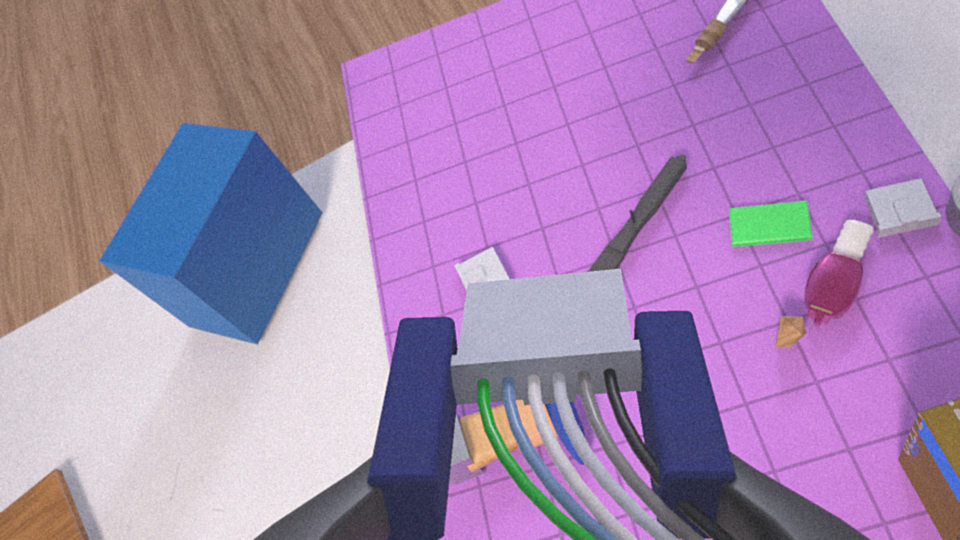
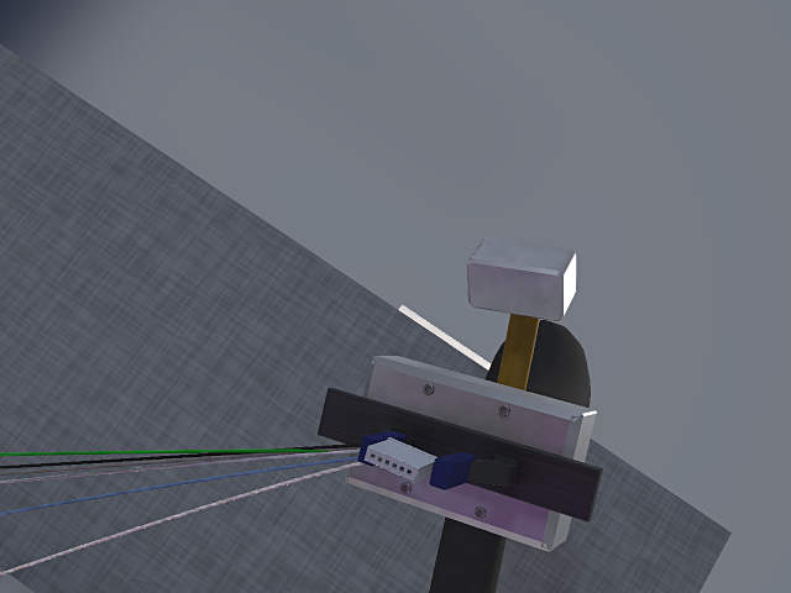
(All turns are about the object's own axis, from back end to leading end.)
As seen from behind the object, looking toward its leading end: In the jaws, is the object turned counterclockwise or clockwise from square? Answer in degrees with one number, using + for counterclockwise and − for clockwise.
5.0
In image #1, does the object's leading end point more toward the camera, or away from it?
away
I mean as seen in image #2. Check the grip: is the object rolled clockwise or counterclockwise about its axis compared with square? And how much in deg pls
5.0° clockwise
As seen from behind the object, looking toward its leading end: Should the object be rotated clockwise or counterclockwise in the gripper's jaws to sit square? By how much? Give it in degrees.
5.0° clockwise
